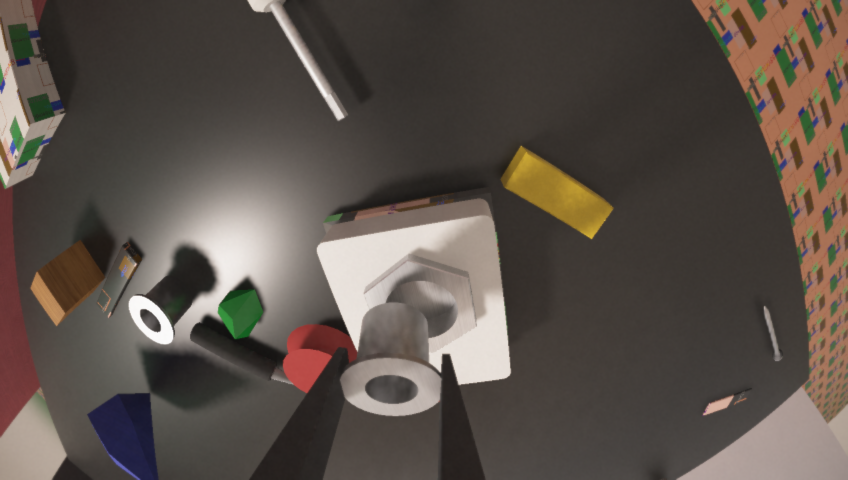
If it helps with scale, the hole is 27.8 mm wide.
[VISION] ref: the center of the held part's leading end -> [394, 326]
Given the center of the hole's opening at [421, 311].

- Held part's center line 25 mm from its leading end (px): [391, 383]
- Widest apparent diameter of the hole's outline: 73 px
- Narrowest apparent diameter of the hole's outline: 57 px
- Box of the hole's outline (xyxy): [385, 280, 457, 338]
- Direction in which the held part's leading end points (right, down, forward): [-0.02, -0.54, 0.84]
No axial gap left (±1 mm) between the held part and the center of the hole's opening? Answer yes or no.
No
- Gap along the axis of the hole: 8.5 mm
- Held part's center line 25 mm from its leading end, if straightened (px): [385, 378]
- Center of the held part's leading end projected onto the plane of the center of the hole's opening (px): [397, 312]
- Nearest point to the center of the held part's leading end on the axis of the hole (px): [419, 325]
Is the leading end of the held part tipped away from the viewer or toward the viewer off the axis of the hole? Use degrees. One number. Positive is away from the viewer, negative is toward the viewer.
-5
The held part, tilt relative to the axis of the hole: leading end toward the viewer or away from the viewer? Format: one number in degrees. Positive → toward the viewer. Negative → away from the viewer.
5
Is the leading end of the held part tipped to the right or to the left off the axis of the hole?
Left
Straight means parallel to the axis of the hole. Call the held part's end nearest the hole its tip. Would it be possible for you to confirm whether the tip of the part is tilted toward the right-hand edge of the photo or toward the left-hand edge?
It is tilted toward the left-hand edge.
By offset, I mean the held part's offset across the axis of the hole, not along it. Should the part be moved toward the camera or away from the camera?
toward the camera
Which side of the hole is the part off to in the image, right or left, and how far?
Left, 8.9 mm
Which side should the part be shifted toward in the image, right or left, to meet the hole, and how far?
Right, 8.9 mm
